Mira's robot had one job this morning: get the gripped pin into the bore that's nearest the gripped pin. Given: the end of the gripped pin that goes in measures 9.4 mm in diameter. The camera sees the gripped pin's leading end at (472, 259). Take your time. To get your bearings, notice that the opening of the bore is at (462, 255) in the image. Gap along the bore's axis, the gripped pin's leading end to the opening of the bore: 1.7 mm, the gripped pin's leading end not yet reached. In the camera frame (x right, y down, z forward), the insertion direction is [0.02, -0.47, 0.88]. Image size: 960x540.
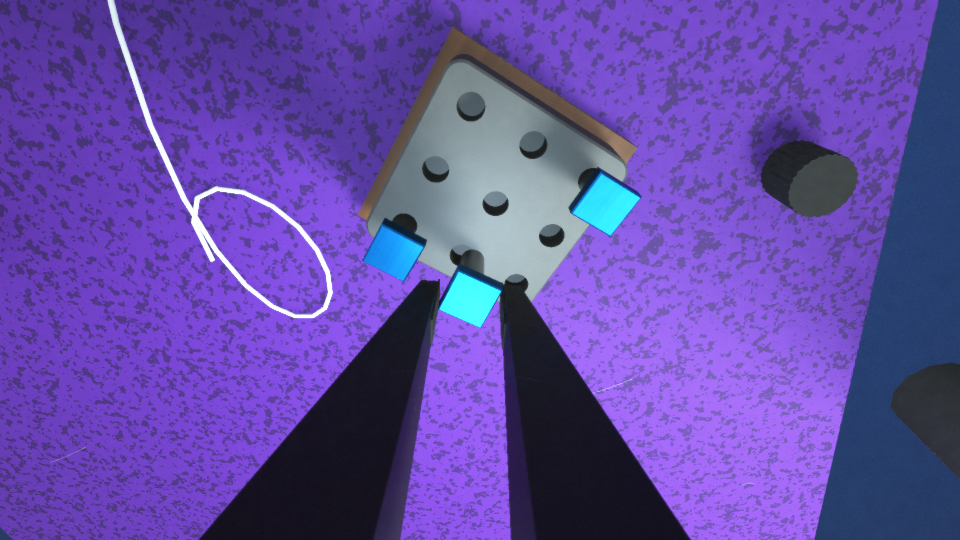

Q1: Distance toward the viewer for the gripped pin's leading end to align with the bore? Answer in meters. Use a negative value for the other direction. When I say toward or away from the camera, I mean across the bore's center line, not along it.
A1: 0.0002
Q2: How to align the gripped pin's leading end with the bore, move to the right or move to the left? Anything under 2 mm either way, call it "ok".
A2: left
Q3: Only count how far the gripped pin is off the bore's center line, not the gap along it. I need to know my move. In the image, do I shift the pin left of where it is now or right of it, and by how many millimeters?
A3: Left of it, 4.2 mm
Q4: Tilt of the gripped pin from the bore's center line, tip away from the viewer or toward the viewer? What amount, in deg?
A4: 5 deg away
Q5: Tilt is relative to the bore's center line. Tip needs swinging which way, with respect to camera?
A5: Toward the camera.
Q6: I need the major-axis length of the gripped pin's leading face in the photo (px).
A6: 17
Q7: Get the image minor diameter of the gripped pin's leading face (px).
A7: 15
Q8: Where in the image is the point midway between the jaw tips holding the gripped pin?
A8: (470, 292)
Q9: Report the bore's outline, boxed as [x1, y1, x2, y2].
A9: [449, 244, 474, 266]
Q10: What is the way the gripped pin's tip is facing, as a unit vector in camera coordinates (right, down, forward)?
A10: [0.01, -0.40, 0.92]
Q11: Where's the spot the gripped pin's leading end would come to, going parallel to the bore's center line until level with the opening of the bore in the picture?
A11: (472, 257)
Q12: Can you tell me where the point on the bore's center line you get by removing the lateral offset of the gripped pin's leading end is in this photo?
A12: (461, 257)
